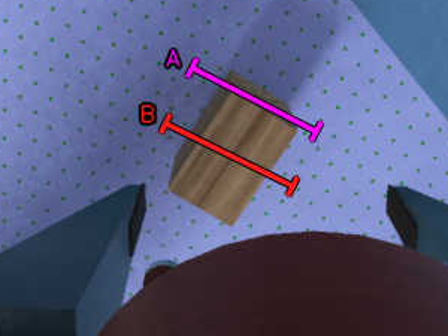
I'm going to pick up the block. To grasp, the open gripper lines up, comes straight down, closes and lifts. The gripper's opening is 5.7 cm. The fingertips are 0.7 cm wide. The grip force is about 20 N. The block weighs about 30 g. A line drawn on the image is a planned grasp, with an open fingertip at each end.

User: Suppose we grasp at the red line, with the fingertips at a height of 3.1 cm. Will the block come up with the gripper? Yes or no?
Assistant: Yes
